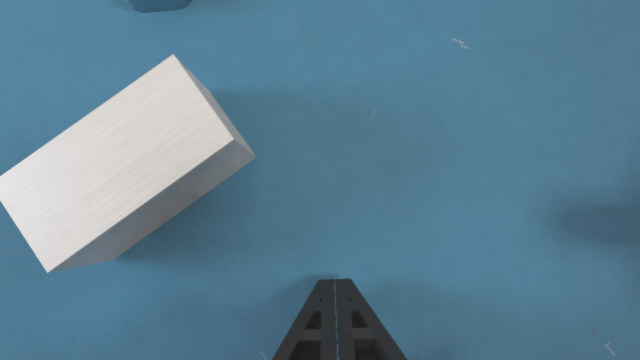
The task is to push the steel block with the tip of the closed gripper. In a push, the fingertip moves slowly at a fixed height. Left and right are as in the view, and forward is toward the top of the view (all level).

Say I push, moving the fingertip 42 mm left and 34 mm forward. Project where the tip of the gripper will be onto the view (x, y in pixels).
[177, 165]

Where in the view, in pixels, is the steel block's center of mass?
[139, 168]

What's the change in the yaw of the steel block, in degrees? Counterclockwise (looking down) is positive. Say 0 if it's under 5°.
18

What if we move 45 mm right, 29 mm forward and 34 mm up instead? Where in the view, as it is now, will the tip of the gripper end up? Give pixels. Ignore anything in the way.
[575, 167]

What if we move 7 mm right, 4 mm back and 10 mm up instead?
[364, 316]
